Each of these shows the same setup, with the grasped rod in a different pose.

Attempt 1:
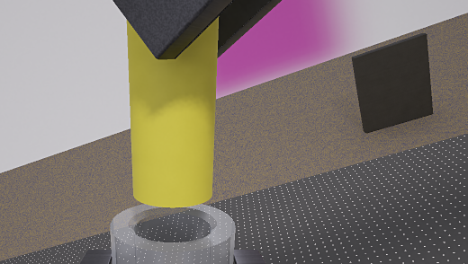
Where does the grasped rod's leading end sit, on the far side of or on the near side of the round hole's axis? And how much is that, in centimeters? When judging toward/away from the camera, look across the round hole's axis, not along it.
0.0 cm
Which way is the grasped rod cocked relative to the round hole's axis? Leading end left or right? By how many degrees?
0°
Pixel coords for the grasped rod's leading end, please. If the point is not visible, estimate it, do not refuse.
(172, 193)
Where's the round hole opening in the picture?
(172, 222)
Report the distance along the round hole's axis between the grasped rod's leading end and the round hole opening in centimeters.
1.0 cm

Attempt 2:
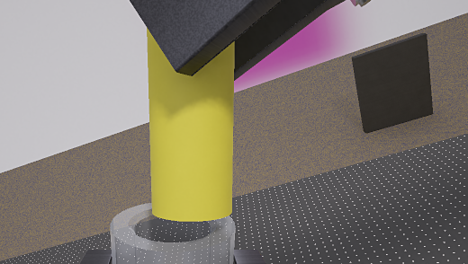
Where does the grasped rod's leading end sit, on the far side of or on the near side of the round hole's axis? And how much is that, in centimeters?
0.3 cm to the near side
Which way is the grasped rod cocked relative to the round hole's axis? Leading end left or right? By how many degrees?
1° right
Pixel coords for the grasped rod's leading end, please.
(191, 211)
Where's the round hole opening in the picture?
(172, 222)
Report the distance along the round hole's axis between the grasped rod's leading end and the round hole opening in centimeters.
0.5 cm

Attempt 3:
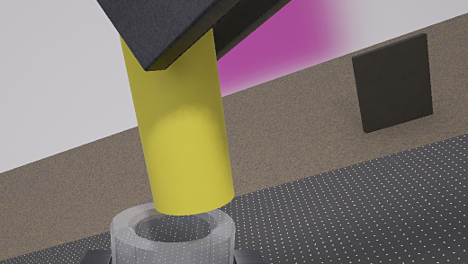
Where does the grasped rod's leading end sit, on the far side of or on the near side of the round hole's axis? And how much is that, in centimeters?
0.2 cm to the near side
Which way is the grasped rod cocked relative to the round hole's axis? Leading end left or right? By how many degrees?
10° right
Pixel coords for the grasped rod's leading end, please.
(194, 199)
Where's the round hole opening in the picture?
(172, 222)
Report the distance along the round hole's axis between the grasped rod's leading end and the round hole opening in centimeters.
0.9 cm

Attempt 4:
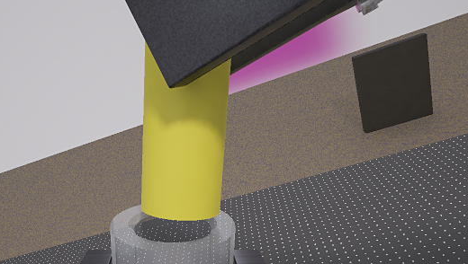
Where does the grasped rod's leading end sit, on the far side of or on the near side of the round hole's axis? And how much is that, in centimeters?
0.1 cm to the near side
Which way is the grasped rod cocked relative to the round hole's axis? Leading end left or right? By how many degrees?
2° left
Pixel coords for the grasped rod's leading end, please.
(180, 209)
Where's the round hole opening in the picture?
(172, 222)
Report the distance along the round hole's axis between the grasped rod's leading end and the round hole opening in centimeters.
0.5 cm

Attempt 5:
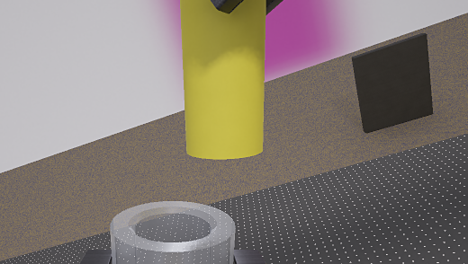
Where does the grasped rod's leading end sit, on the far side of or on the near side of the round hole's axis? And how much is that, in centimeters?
1.1 cm to the far side
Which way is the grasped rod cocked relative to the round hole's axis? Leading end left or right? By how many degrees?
3° right
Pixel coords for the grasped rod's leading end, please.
(224, 150)
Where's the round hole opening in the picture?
(172, 222)
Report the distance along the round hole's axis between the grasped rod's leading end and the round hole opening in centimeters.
2.1 cm
